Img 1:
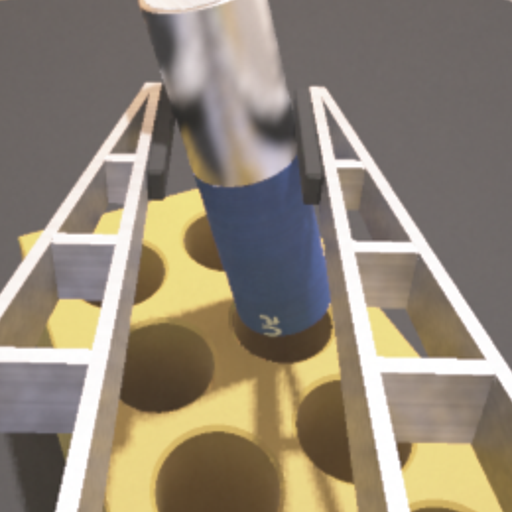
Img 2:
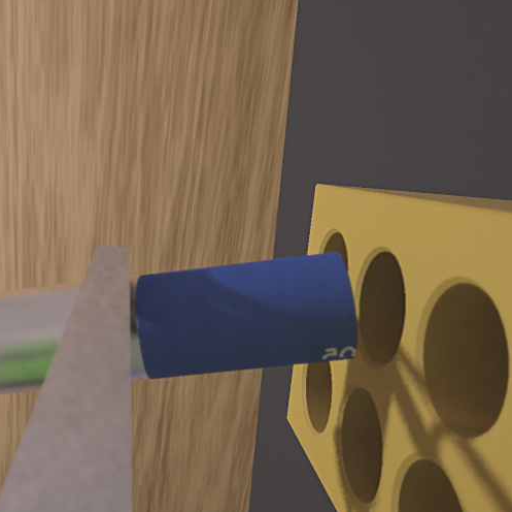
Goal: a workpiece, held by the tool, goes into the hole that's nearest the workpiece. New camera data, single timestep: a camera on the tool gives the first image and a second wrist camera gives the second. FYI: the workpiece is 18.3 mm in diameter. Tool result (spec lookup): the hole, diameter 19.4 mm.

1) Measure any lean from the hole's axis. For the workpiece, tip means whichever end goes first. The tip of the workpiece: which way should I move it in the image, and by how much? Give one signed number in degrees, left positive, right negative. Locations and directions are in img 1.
15°
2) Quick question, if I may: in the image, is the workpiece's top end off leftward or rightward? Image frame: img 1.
It is off 15° leftward.
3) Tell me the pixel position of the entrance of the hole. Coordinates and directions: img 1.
(282, 318)
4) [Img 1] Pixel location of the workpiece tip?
(284, 298)
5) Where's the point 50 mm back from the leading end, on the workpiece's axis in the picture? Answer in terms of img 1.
(222, 71)
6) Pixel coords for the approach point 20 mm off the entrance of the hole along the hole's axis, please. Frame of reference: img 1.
(289, 241)
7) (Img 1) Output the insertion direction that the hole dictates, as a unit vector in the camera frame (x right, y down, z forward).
[-0.03, 0.85, 0.53]
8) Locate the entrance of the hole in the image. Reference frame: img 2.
(376, 307)
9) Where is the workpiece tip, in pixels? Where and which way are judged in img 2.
(345, 304)
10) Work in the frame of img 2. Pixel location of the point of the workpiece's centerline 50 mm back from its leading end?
(62, 335)
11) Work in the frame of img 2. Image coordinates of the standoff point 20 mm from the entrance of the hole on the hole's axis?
(261, 298)
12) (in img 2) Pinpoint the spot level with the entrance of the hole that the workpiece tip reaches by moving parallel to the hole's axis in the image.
(376, 306)
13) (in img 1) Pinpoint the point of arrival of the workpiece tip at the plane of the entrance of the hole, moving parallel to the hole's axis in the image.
(282, 318)
